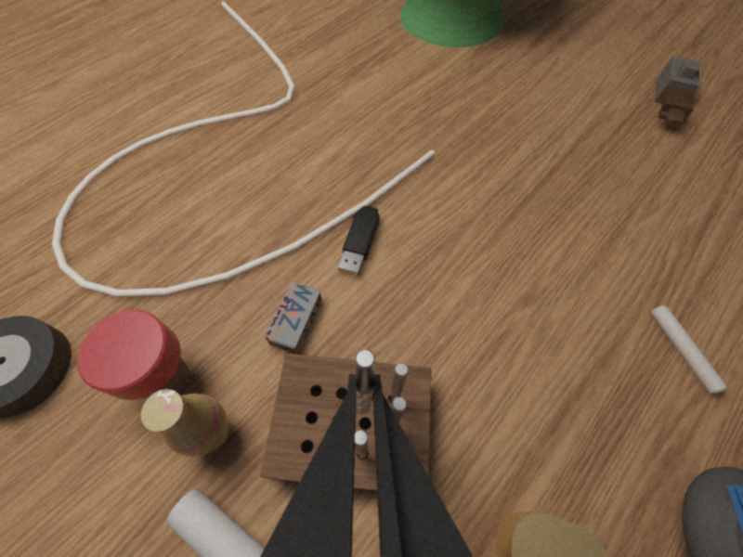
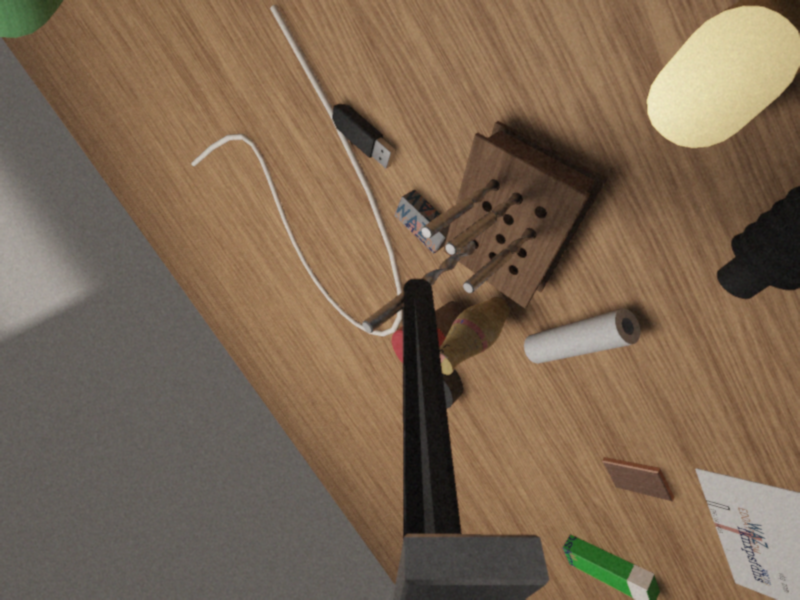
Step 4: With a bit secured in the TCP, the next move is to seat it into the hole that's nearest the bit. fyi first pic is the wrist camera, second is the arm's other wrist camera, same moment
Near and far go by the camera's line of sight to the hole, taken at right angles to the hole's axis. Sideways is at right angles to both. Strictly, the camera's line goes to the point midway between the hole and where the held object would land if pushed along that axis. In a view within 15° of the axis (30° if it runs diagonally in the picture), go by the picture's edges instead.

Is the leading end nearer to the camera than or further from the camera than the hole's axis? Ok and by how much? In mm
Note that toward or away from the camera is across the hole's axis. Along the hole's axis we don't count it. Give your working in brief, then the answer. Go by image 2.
Leading end at [472, 246], hole at [508, 219]
Gap along the axis ≈ 26.1 mm
Pushed straight in, it lands at [506, 219]
Its miss has a component of 0.9 px further from the camera
Scale that way ≈ 1.76 px/mm
Offset = 0.9 / 1.76 = 0.5 mm
So: further, 0.5 mm

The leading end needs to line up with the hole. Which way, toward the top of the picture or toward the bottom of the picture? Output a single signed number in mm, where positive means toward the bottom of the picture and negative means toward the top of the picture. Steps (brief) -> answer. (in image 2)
Leading end at [472, 246], hole at [508, 219]
Gap along the axis ≈ 26.1 mm
Pushed straight in, it lands at [506, 219]
Its miss has a component of 1.3 px toward the top of the picture
Scale that way ≈ 2.23 px/mm
Offset = 1.3 / 2.23 = 0.6 mm
So: 0.6
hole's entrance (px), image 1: [365, 423]
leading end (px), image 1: [364, 409]
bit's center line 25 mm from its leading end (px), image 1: [364, 394]
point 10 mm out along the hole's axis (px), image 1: [365, 419]
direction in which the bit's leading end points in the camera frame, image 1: [-0.01, 0.49, 0.87]
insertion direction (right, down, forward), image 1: [0.00, 0.48, 0.88]
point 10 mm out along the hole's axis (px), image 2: [495, 229]
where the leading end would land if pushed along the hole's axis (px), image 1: [364, 421]
